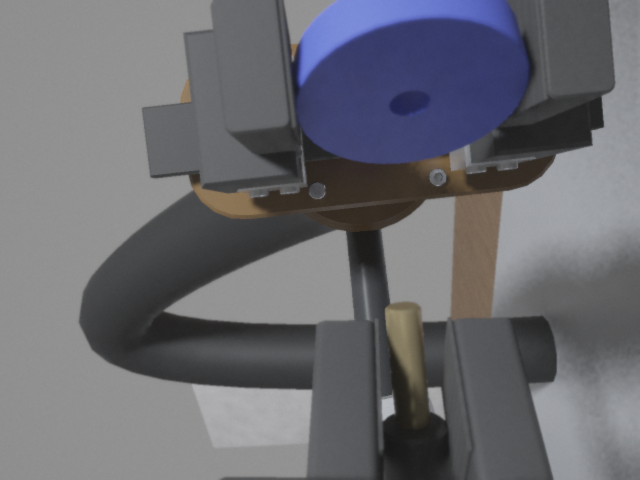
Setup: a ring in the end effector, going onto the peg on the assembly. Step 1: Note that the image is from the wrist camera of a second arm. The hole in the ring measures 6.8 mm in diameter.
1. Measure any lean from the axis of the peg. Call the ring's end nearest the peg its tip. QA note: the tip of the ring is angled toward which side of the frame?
Right
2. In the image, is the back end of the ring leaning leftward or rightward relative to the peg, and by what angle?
Leftward, 3°
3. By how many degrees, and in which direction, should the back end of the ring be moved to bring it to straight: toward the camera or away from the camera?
33°, toward the camera
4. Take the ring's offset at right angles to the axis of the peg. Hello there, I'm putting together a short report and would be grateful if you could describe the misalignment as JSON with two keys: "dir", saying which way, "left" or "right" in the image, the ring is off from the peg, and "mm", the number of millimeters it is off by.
{"dir": "right", "mm": 4.1}
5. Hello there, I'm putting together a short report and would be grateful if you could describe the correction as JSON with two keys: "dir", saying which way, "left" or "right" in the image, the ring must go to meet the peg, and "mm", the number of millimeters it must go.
{"dir": "left", "mm": 4.1}
